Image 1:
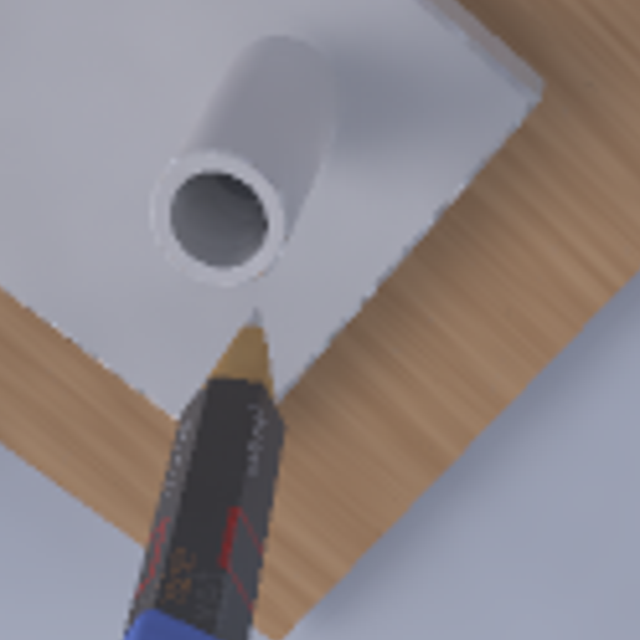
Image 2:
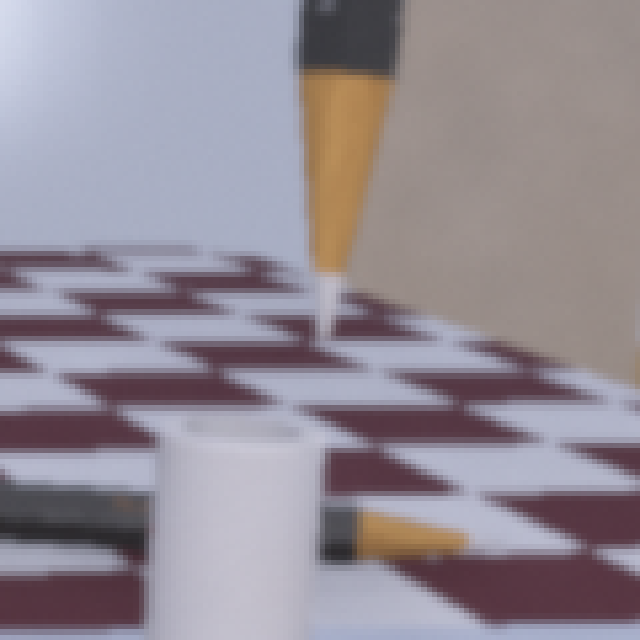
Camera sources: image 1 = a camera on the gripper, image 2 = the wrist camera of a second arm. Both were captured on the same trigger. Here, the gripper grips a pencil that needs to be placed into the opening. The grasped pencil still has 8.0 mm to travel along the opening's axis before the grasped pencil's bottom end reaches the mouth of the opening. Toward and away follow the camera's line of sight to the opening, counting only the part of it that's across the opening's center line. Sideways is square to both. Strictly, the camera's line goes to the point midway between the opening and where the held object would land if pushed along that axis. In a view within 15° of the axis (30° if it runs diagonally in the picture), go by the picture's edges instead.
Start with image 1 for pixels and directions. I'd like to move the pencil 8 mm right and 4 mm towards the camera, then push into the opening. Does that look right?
Not yet. That move goes the wrong way. Tilt the pencil's tail end 5° left, pivoting on its leading end. Shift the pencil 8 mm left and 4 mm towards the camera. Then slide it straight in.
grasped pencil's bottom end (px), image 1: (256, 312)
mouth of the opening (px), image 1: (218, 220)
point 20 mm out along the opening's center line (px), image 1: (179, 295)
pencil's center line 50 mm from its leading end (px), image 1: (204, 555)
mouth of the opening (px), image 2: (242, 428)
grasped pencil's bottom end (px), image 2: (322, 338)
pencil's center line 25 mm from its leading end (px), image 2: (346, 70)
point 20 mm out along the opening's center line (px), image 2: (257, 211)
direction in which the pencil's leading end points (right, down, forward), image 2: [-0.09, 0.99, 0.08]
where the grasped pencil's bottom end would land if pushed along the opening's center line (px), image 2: (316, 422)
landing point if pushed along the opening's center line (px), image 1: (270, 283)

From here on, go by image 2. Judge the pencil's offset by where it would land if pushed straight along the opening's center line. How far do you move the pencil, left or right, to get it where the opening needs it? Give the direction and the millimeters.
7 mm left
